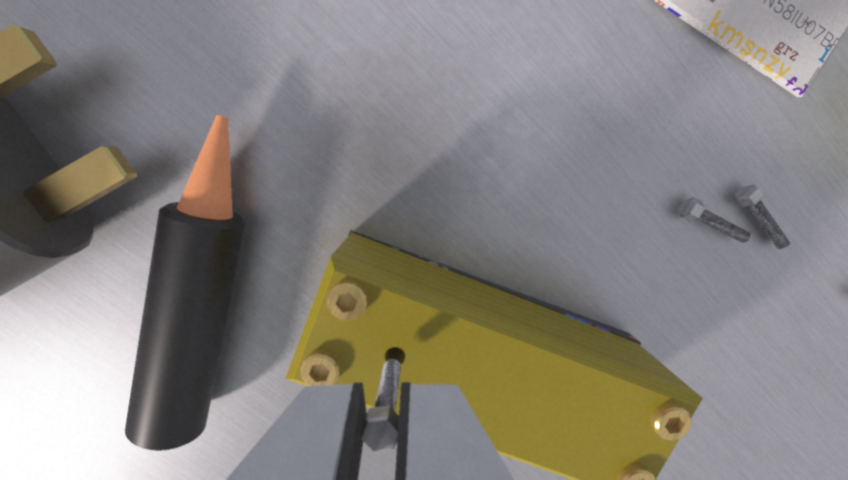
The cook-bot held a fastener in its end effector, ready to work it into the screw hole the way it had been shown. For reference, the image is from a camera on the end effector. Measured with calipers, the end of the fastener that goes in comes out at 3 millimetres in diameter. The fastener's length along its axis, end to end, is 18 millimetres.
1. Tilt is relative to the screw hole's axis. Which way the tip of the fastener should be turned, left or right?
It should be turned to the left.
